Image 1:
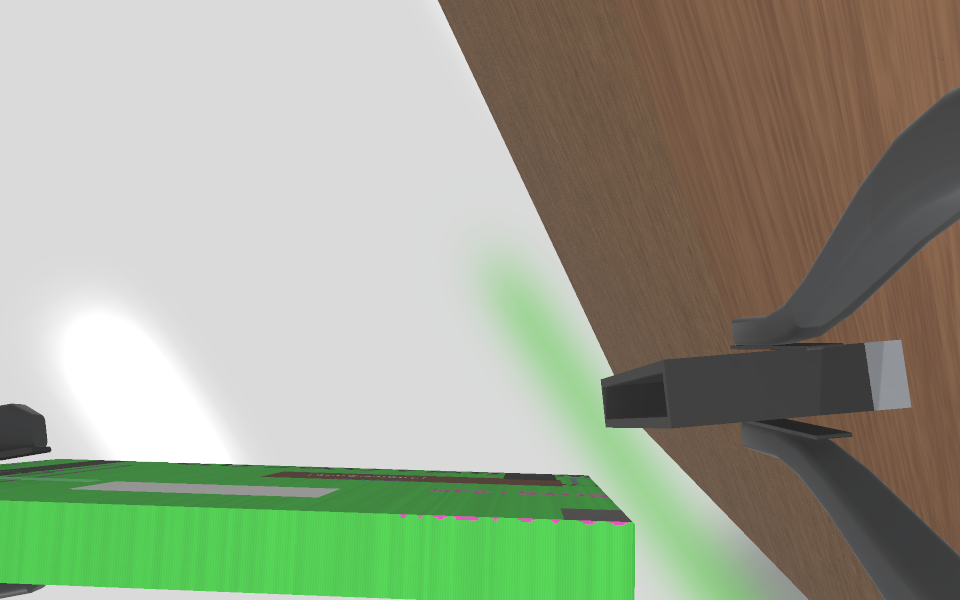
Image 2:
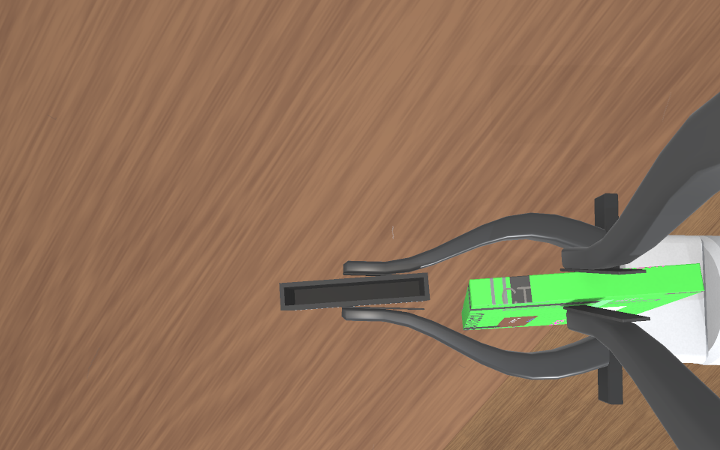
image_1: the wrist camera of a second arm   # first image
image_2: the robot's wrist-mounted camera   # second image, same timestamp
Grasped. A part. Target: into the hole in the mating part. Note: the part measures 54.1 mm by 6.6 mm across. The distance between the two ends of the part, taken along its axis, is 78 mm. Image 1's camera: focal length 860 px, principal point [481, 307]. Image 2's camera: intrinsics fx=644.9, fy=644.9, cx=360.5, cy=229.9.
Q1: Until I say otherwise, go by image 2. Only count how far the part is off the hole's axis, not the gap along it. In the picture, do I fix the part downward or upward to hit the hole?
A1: Fix it upward in the picture.
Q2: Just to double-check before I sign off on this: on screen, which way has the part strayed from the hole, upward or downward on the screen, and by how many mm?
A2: Downward, 9.4 mm
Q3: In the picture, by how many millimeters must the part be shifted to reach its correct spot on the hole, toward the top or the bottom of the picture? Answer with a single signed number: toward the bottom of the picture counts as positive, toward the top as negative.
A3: -9.4 mm
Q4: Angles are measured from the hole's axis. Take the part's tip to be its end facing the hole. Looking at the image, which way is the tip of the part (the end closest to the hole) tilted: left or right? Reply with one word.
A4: right
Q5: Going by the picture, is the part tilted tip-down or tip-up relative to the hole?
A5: tip-down
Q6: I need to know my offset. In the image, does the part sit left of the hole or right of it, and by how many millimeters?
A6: Right of it, 66.6 mm
